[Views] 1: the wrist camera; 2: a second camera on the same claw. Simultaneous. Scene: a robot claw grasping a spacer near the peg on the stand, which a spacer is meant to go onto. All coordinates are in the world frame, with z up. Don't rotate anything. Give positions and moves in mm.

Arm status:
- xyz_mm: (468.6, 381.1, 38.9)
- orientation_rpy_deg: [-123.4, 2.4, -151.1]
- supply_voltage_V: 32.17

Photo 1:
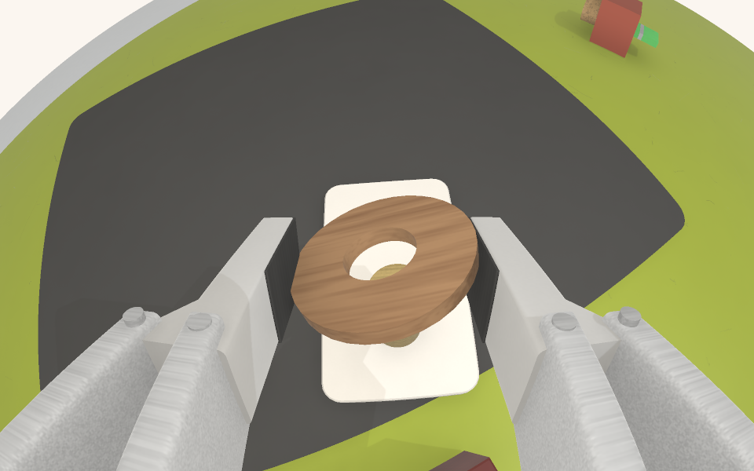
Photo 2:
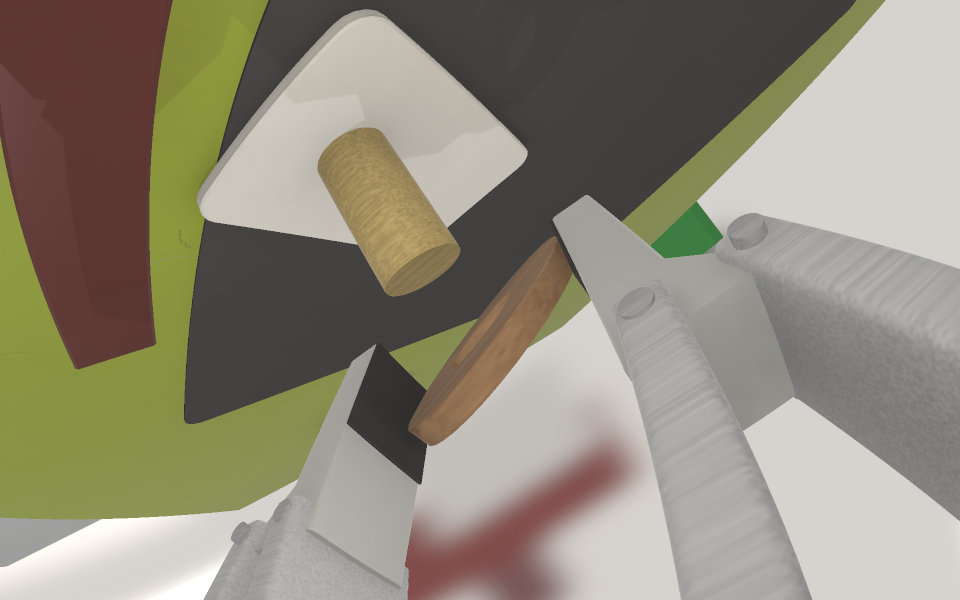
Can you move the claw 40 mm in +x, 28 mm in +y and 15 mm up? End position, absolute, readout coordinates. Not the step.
(508.6, 409.1, 53.9)

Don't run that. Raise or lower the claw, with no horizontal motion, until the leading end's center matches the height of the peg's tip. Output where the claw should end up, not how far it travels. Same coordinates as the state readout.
(468.6, 381.1, 19.4)

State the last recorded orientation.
[-123.4, 2.4, -151.1]
